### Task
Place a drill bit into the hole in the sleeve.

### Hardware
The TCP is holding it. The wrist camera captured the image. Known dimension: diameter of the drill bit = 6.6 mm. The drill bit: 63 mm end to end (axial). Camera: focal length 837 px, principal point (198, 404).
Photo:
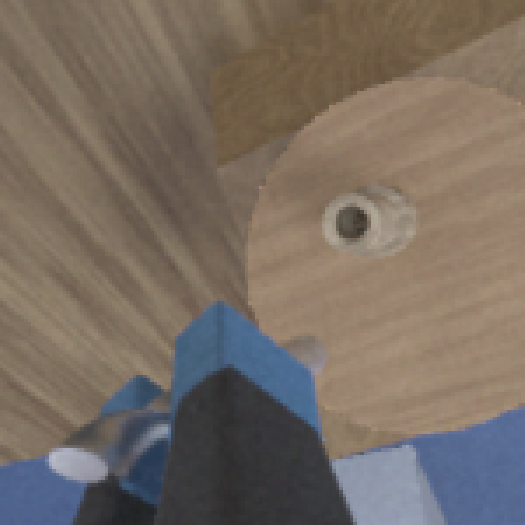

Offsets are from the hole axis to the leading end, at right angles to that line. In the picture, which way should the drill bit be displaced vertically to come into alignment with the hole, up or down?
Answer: Up

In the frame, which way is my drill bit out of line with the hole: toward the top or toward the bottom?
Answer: bottom
